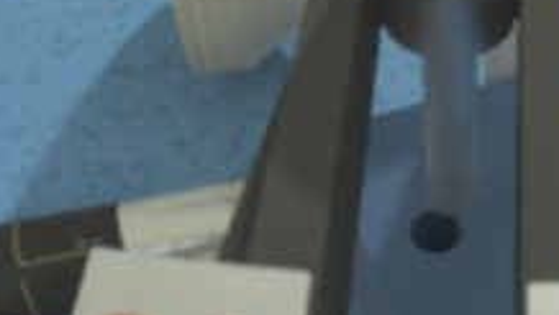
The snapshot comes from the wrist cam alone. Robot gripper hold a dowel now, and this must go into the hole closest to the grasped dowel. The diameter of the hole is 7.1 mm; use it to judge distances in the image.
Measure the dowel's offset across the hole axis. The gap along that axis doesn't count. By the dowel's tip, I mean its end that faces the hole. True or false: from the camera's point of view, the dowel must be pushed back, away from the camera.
False

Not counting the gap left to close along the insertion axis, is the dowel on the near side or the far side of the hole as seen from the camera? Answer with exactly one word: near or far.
far

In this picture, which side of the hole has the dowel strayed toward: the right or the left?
It has strayed toward the right.

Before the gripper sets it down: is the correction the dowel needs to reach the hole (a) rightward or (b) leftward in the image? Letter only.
b
